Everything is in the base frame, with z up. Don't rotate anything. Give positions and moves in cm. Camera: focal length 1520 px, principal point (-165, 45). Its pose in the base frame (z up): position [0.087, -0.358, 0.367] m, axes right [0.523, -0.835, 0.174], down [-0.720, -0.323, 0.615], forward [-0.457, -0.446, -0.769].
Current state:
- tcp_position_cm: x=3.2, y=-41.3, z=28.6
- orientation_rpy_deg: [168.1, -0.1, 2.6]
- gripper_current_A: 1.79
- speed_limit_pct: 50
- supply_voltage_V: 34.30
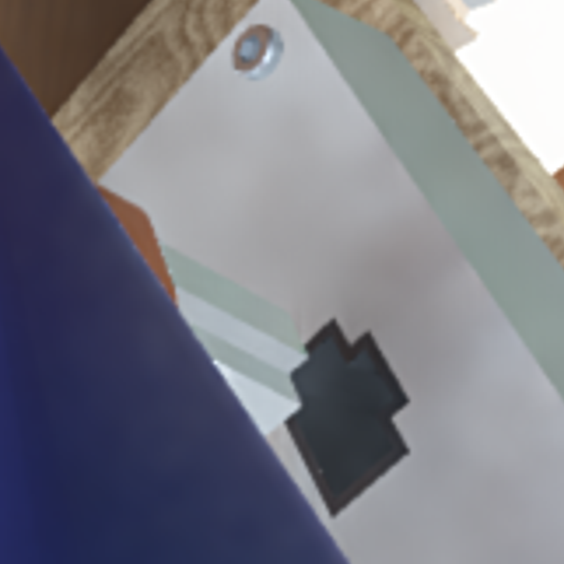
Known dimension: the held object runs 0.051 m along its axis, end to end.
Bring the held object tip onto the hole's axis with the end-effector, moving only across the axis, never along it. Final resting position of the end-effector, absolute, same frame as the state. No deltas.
x=3.1, y=-41.3, z=28.7
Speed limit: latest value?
50%
